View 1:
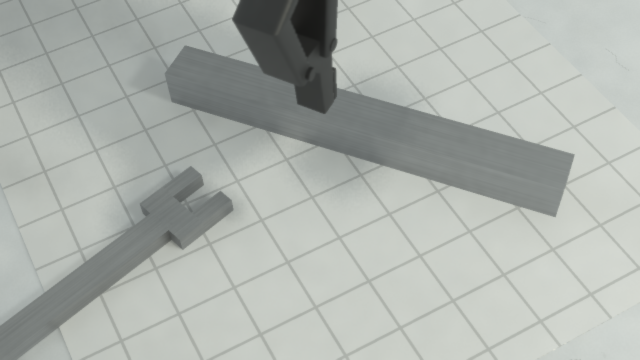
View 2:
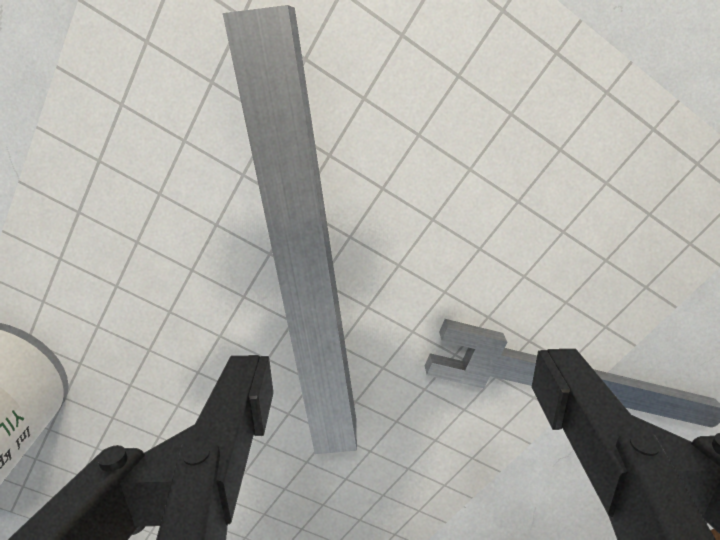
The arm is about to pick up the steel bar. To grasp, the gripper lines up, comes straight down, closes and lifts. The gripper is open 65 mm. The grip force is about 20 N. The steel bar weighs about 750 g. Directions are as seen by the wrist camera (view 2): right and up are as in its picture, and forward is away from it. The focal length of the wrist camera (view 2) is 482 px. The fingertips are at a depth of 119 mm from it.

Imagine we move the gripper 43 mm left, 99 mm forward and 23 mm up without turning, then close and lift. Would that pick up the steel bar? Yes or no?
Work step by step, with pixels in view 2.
Open fingertips: (217, 275) and (360, 272)
Their height above the table: 8 mm
Way in: clear.
The fingers overlap it by 13 mm from their tips.
Width at the pads: 22 mm
Once gripped, the pads press on it head-on.
Weight: about 750 g
Center of mass: (306, 268), 3 mm horizontally from the middle of where it's gripped
The pads can hold that.
Answer: Yes
